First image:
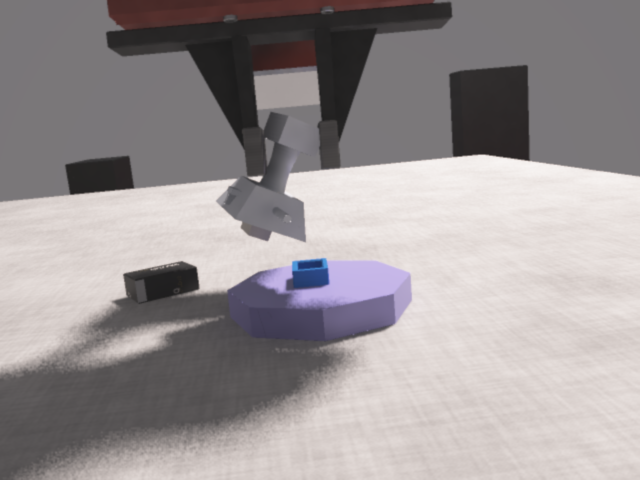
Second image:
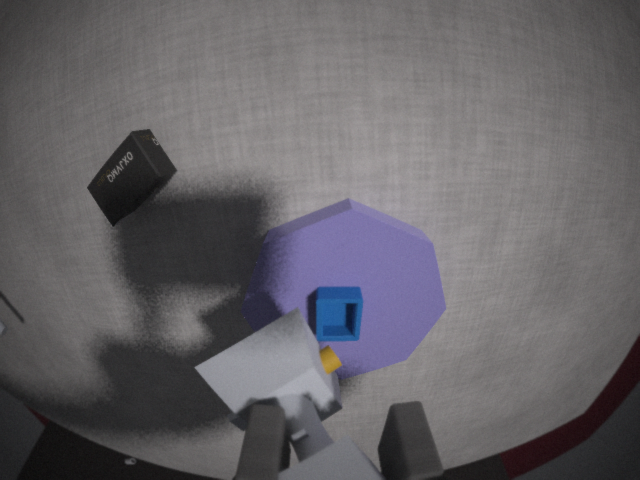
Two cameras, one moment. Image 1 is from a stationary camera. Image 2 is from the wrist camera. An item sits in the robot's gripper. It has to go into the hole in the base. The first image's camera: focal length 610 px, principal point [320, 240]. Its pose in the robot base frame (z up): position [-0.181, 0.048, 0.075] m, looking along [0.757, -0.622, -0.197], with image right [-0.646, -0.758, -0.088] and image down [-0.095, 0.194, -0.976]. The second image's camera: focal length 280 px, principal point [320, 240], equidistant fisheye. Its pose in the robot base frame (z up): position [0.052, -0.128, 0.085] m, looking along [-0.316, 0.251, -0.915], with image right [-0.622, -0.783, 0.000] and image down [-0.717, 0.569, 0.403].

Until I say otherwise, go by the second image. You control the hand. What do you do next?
Tilt the item's back end 26° to the left and 6° further from the camera, pivoting on its leading end. Roll it 21° clockwise, as seen from its back end. Shift the item 20 mm to the right and 5 mm nearer to the camera. Then push it straight in.

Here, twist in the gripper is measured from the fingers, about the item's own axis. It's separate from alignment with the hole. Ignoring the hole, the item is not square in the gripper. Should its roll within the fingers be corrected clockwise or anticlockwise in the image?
Clockwise
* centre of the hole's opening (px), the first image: [309, 264]
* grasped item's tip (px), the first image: [253, 234]
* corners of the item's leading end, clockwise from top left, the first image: [240, 228], [259, 234], [267, 241], [248, 235]
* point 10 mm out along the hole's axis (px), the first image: [307, 239]
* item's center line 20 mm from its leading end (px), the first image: [272, 186]
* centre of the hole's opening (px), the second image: [338, 321]
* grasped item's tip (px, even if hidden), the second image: [268, 361]
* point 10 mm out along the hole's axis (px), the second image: [340, 343]
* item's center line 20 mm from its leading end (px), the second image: [296, 414]
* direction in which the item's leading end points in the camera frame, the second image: [-0.45, -0.31, 0.84]
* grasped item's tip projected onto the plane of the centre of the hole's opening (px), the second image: [274, 328]
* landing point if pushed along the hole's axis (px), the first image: [257, 271]

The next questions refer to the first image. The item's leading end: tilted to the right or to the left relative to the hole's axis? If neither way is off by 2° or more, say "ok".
left
